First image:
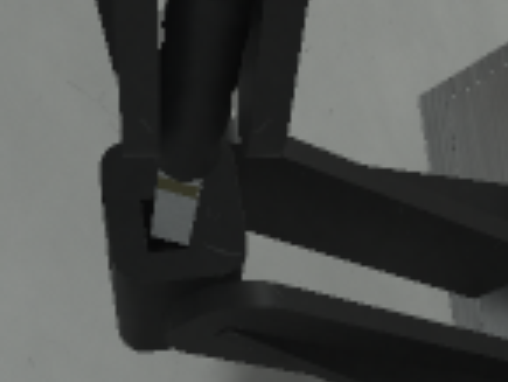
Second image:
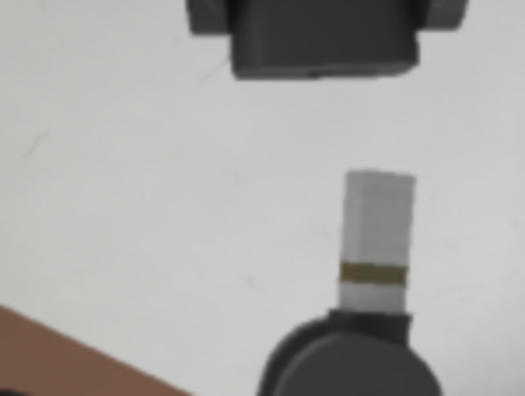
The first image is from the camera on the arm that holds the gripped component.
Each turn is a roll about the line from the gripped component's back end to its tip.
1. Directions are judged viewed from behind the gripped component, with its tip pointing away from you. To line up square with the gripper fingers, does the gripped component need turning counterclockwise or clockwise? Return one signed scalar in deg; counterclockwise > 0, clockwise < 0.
+14.5
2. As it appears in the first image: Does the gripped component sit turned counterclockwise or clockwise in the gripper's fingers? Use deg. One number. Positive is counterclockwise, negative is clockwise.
-14.5
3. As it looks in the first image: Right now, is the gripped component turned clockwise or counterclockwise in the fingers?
Clockwise
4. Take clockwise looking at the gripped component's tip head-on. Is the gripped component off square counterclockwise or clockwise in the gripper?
Counterclockwise
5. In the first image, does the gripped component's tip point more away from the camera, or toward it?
Away
